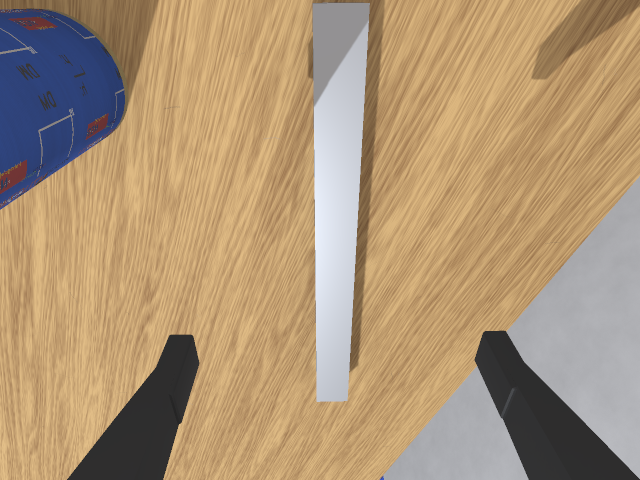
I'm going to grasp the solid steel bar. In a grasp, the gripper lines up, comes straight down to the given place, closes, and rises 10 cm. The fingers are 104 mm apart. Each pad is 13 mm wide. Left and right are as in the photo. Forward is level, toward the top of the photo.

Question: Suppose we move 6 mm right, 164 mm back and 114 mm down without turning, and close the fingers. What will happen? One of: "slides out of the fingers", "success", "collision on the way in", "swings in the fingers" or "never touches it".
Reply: swings in the fingers

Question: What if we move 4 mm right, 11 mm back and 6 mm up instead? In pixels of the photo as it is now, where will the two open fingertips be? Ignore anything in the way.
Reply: (208, 382) and (488, 378)

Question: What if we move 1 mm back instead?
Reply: (197, 351) and (477, 347)

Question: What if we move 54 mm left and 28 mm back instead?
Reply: (72, 401) and (330, 397)

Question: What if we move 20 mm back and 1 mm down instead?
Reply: (206, 382) and (466, 379)

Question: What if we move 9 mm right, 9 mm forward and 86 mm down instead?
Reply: (250, 215) and (440, 214)

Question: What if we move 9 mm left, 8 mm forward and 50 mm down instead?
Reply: (200, 254) and (422, 252)

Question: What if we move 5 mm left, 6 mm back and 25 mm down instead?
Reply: (200, 314) and (441, 312)

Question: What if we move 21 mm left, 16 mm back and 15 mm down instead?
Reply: (161, 350) and (407, 347)
